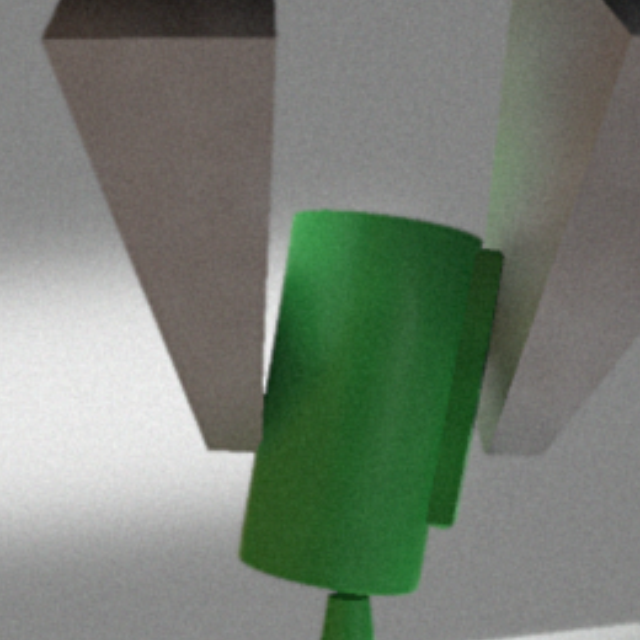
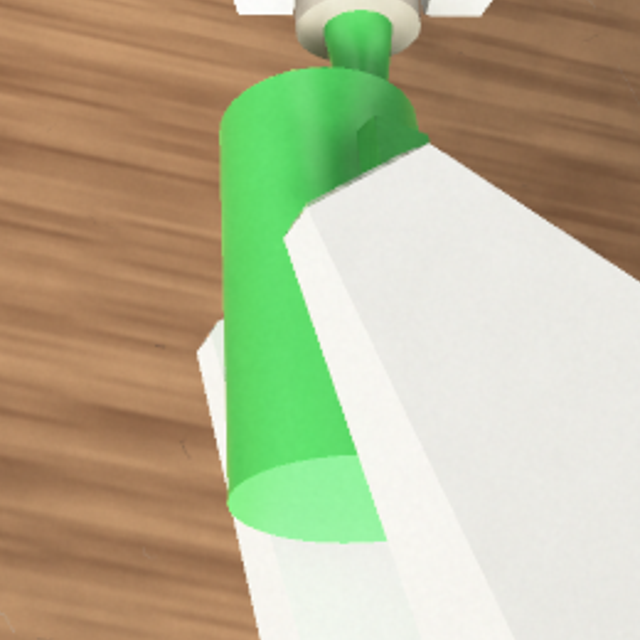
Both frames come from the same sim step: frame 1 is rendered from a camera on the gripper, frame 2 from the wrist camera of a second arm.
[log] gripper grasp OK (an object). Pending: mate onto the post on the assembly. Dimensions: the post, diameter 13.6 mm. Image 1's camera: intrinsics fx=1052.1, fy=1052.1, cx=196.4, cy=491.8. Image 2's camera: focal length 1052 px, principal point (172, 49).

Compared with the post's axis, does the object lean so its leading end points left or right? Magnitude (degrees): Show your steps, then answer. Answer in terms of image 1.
Leading end at (326, 572)
30 mm back along its center line: (379, 274)
If it were straight, that would be at (333, 271)
The difference has a component of 45.3 px right
At about 10.33 px/mm, that's 45.3 / 10.33 = 4.4 mm
Its back end leans asin(4.4 / 30) = 8° that way, so its leading end points left
=> left, 8°

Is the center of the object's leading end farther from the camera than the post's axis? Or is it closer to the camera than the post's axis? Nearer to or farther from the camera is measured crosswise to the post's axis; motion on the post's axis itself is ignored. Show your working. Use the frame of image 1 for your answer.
Image 1: leading end at (326, 572), post at (348, 595)
Image 2: leading end at (317, 128), post at (363, 111)
Let g be the gap along the axis, d the offset away from image 1's camera, and s the offset to the right in image 1
s ≈ -2.3 mm
In image 1 it looks 2.3 mm out along the axis: 0.98 g + 0.22 d = 2.3
In image 2 it looks -4.5 mm across the axis (right is positive): -0.88 d + 0.47 s = -4.5
Solving: g = 1.5 mm, d = 3.9 mm
=> farther

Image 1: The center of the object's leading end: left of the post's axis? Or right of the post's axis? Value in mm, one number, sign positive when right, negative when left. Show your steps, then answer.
Leading end at (326, 572), post at (348, 595)
Gap along the axis ≈ 1.5 mm
Pushed straight on, it lands at (326, 586)
Its miss has a component of 22.9 px left
Scale that way ≈ 10.14 px/mm
Offset = 22.9 / 10.14 = 2.3 mm
=> -2.3

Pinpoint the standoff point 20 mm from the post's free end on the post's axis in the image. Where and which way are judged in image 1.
(354, 390)

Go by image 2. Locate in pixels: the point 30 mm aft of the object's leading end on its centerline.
(348, 443)

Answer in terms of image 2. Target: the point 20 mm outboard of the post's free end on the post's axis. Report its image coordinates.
(379, 317)

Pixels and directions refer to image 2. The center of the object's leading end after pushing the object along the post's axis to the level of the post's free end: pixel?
(316, 115)

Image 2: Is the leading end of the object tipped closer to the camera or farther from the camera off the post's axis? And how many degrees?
farther, 8°

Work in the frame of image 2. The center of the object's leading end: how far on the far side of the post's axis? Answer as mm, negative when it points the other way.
0.3
